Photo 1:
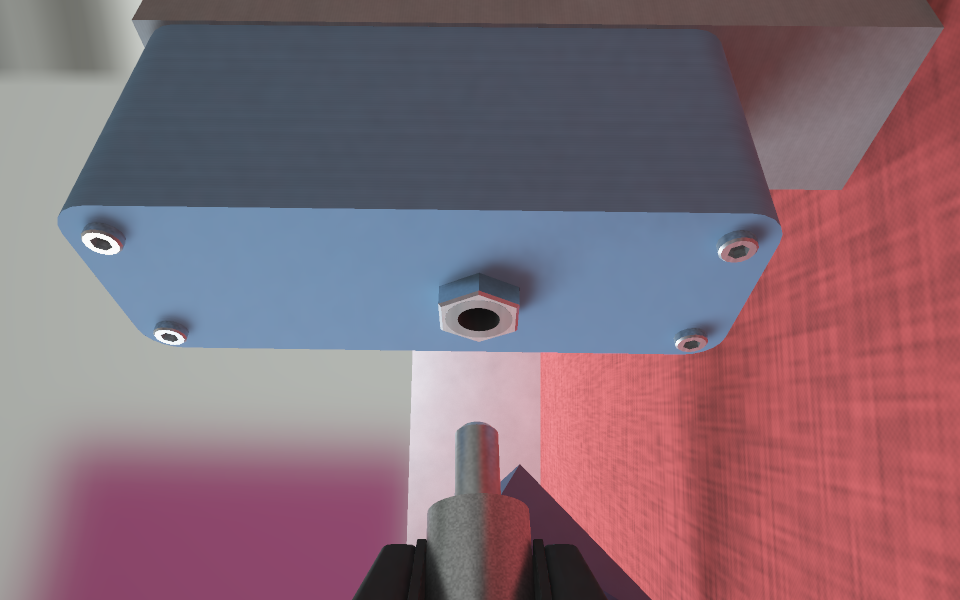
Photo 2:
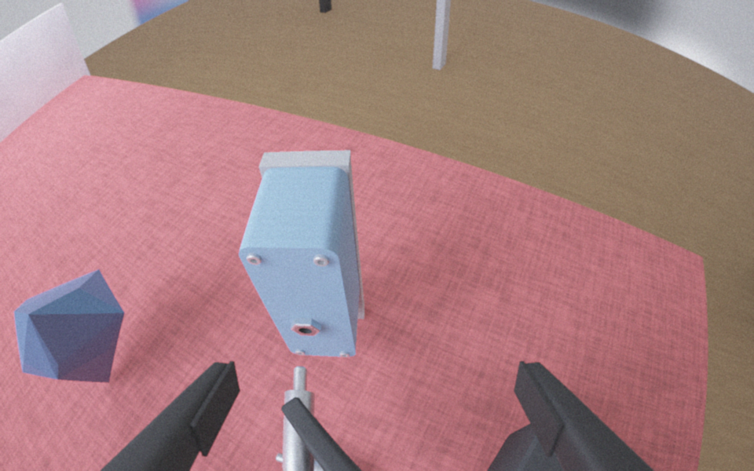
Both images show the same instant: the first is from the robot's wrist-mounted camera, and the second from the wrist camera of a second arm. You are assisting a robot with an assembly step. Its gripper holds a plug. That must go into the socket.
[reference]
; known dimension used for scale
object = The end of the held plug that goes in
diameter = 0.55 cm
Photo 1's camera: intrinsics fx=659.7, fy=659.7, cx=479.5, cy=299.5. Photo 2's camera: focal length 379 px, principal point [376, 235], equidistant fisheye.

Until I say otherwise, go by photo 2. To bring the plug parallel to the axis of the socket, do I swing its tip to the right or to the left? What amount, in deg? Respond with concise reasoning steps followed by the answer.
Tip at [300, 367]
30 mm back along its center line: [298, 440]
If it were straight, that would be at [292, 439]
The difference has a component of 6.0 px to the right
At about 2.65 px/mm, that's 6.0 / 2.65 = 2.3 mm
Its rear end leans asin(2.3 / 30) = 4° that way, so its tip points to the left
Answer: right, 4 degrees

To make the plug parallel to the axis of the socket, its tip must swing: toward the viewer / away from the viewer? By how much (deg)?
away, 1 degree

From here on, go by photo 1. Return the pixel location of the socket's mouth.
[478, 319]

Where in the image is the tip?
[476, 428]

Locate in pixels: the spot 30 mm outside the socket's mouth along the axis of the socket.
[474, 536]

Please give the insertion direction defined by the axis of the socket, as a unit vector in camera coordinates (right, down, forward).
[0.02, -0.82, 0.57]

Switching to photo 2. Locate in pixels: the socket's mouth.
[305, 330]

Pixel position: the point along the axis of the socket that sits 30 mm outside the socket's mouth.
[297, 398]

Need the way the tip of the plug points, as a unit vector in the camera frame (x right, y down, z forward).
[-0.04, -0.80, 0.60]

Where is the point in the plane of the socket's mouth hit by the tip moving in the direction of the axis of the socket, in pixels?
[305, 330]

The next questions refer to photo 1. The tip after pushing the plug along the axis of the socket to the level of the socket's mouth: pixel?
[478, 319]
